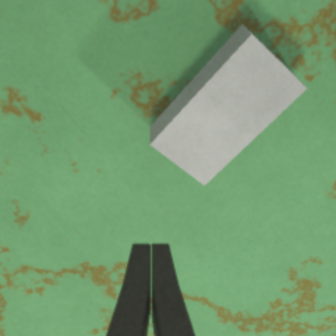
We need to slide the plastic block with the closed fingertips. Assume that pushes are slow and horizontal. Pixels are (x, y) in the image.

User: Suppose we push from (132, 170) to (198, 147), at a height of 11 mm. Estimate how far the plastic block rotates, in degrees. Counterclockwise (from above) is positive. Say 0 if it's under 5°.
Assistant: 13

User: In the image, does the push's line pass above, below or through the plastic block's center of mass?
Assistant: Below it

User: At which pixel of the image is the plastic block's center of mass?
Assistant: (222, 109)
